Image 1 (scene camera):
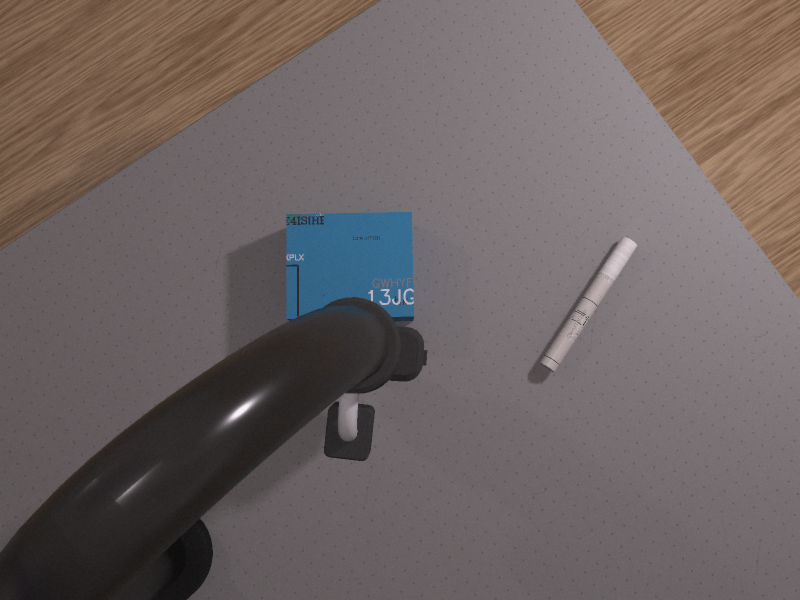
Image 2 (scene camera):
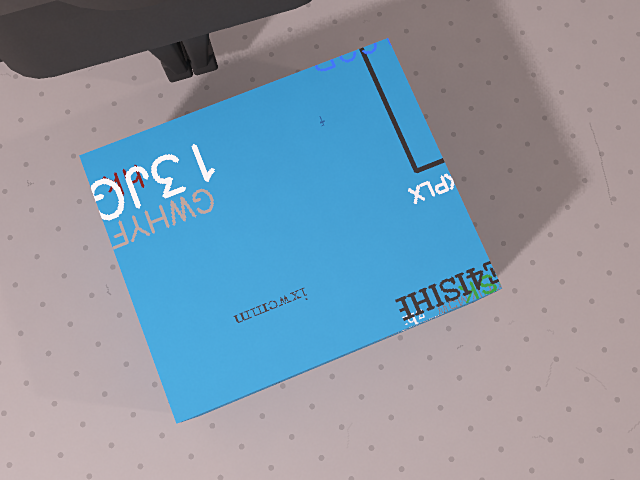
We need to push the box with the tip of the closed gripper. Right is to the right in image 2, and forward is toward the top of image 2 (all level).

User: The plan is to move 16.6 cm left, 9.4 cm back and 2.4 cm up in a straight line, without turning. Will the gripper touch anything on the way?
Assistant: No
